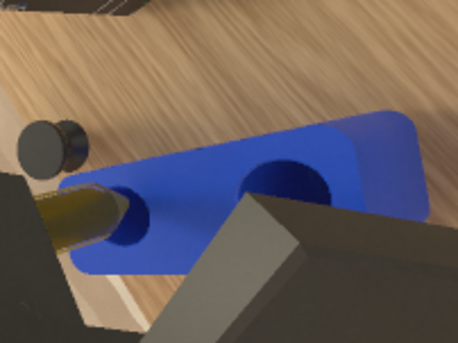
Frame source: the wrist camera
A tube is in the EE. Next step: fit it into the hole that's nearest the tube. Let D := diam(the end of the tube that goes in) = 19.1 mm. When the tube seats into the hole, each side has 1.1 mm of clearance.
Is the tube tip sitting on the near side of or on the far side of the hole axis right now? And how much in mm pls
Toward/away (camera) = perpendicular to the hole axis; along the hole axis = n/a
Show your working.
Leading end at [123, 202], hole at [119, 216]
Gap along the axis ≈ 2.5 mm
Pushed straight in, it lands at [127, 201]
Its miss has a component of 12.1 px to the near side
Scale that way ≈ 2.59 px/mm
Offset = 12.1 / 2.59 = 4.7 mm
So: Near side, 4.7 mm
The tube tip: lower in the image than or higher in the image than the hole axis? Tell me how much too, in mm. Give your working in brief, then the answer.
Leading end at [123, 202], hole at [119, 216]
Gap along the axis ≈ 2.5 mm
Pushed straight in, it lands at [127, 201]
Its miss has a component of 12.5 px toward the top of the picture
Scale that way ≈ 2.89 px/mm
Offset = 12.5 / 2.89 = 4.3 mm
So: Higher, 4.3 mm
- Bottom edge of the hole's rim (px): [129, 245]
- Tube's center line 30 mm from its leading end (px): [66, 219]
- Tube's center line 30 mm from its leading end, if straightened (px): [66, 219]
